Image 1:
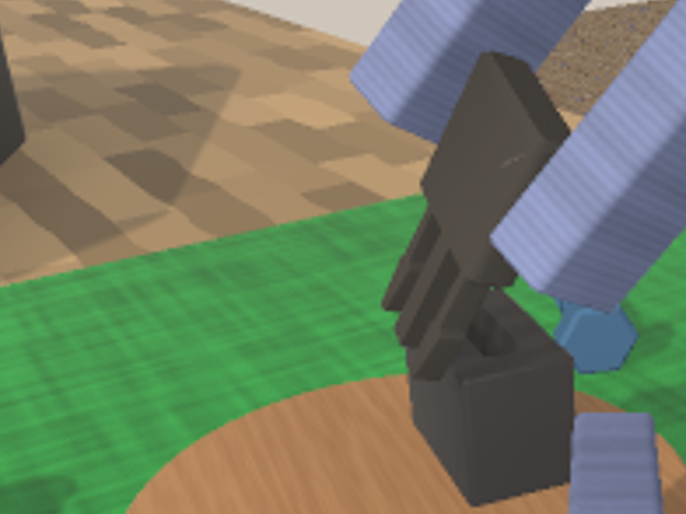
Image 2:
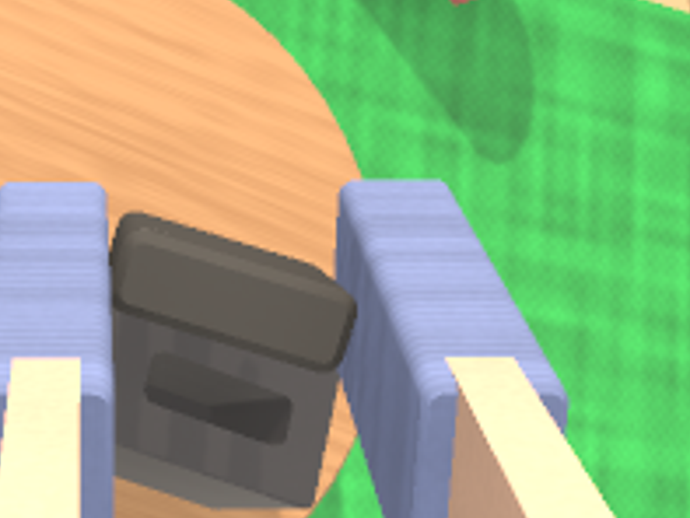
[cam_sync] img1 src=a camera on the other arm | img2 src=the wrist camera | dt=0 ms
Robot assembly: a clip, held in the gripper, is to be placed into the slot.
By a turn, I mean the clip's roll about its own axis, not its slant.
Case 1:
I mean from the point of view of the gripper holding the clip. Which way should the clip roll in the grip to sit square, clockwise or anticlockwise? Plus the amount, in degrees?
Anticlockwise, 17 deg
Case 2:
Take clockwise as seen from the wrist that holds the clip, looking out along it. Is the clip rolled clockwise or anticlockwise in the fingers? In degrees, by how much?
Clockwise, 17 deg
